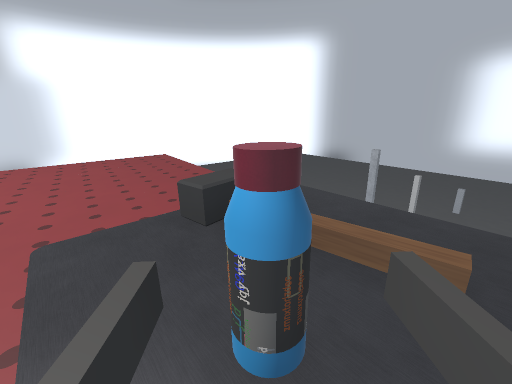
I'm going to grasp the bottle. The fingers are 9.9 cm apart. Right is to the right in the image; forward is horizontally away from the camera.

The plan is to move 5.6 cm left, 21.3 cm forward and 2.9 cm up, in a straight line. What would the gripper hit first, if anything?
The bottle
